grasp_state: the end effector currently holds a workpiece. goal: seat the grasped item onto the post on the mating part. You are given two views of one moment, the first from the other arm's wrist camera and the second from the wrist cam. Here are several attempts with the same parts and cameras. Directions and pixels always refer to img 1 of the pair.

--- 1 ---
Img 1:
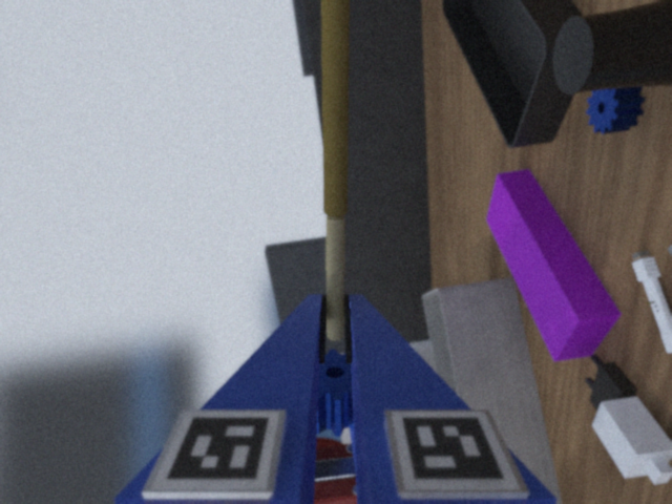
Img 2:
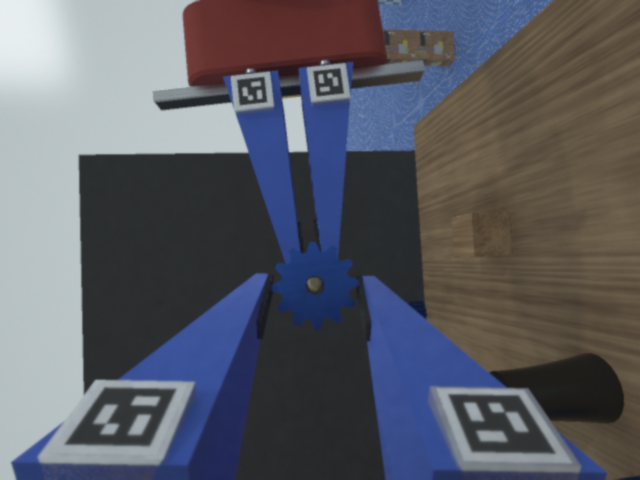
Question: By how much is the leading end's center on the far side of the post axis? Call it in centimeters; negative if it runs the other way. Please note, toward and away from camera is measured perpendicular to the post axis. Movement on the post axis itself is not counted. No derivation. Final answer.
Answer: +0.2
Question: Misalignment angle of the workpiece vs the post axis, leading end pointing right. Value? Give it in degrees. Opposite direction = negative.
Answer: -1
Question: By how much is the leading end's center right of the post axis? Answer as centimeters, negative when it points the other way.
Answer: 0.0
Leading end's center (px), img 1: (334,372)

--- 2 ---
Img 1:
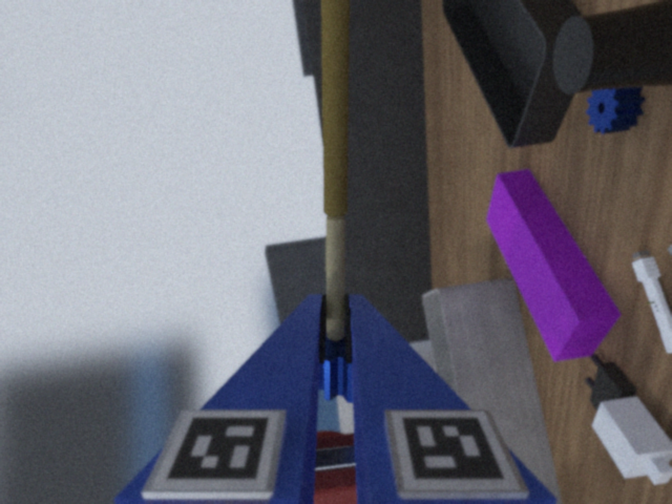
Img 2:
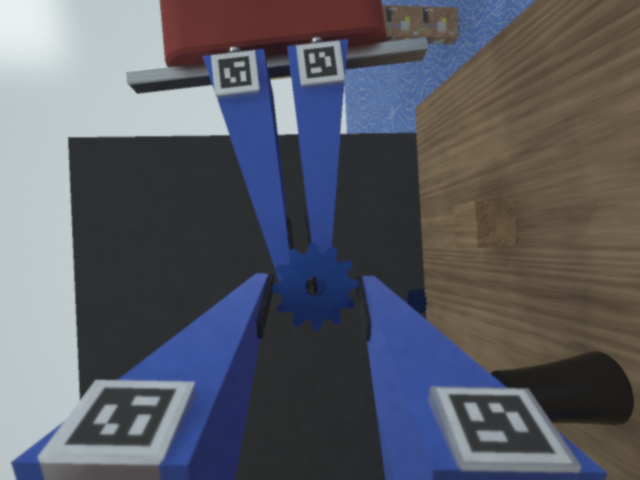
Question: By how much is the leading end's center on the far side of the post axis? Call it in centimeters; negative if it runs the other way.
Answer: +0.1
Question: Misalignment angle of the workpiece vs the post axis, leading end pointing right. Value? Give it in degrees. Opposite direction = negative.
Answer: 0
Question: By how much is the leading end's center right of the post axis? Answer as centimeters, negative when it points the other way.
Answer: +0.4
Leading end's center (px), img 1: (346,337)

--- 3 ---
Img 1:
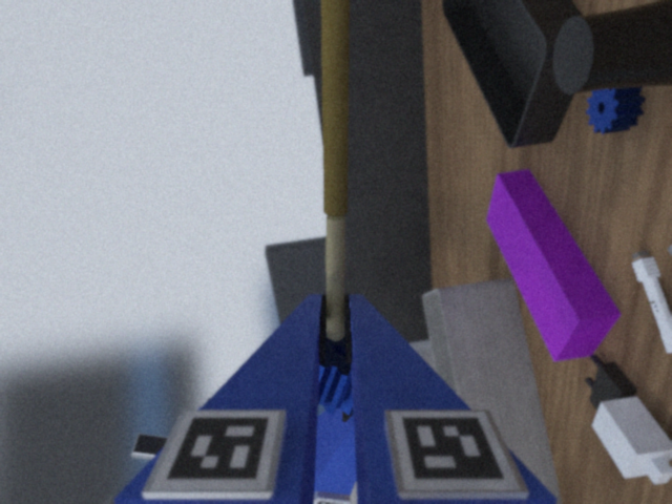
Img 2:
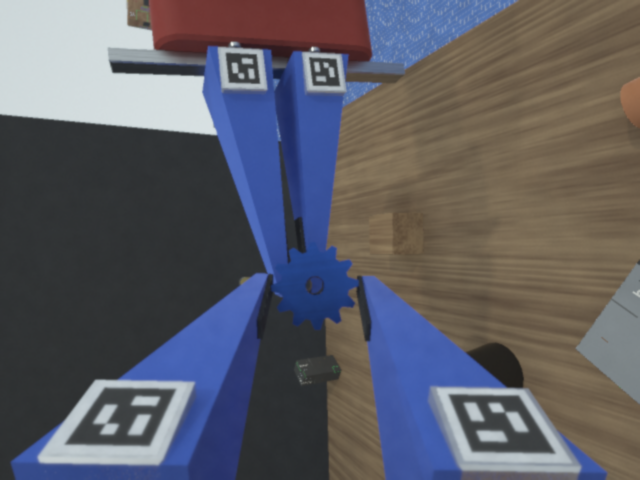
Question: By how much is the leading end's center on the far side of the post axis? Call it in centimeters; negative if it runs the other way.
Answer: +0.1
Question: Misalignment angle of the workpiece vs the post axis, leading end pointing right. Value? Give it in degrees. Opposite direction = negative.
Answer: +18
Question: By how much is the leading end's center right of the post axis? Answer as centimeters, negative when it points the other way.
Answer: +0.2
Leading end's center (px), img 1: (340,350)

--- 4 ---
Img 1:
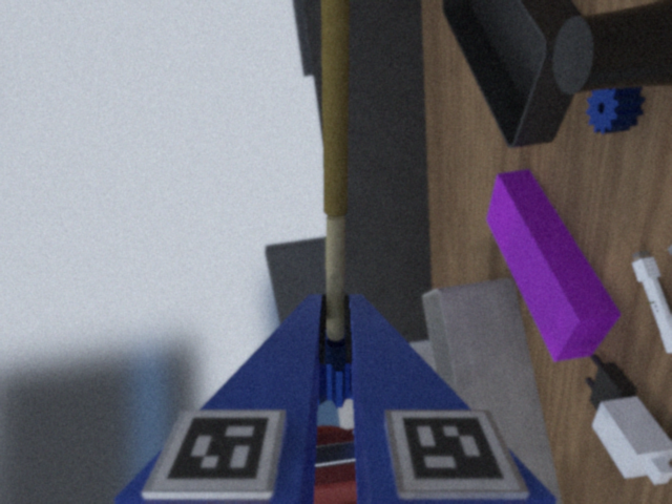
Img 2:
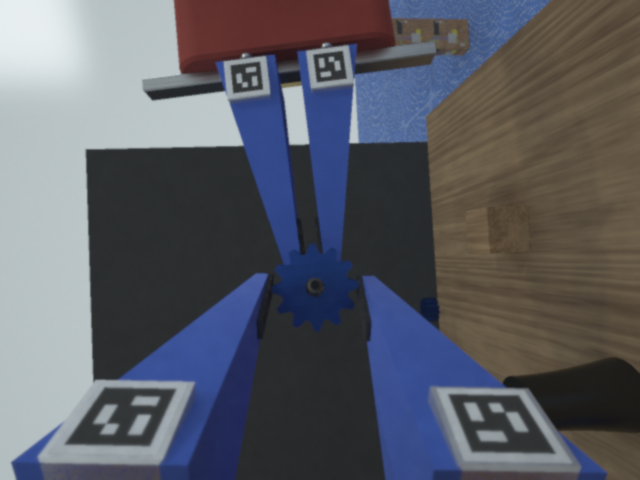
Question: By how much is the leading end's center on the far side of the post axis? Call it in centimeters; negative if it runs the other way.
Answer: 0.0
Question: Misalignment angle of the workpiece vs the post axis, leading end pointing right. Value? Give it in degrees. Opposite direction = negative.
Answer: -1
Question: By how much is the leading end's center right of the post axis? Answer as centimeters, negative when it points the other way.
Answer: 0.0
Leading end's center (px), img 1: (335,342)

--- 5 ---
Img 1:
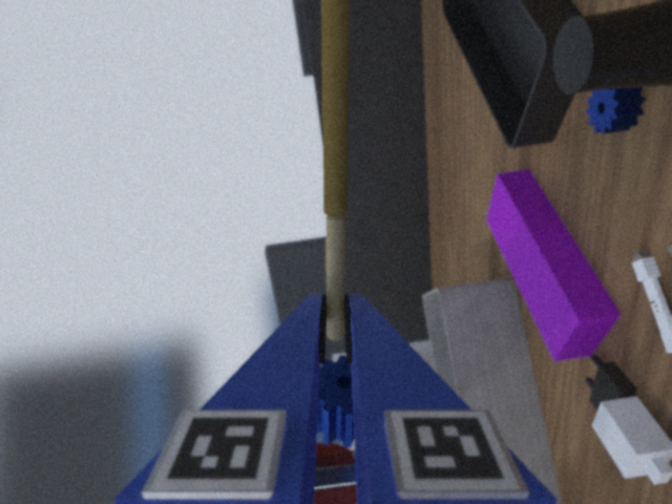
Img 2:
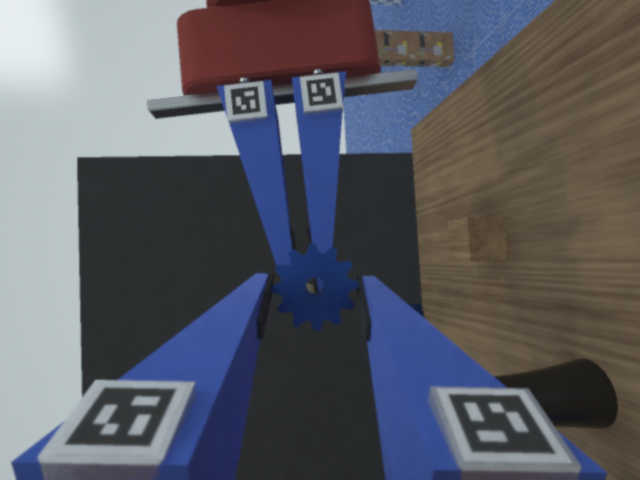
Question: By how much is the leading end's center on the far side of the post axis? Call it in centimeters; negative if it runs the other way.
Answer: -0.2
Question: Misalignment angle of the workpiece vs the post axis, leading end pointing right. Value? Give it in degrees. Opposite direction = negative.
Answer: +1
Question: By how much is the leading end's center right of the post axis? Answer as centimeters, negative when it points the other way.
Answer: +0.4
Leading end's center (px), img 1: (345,382)
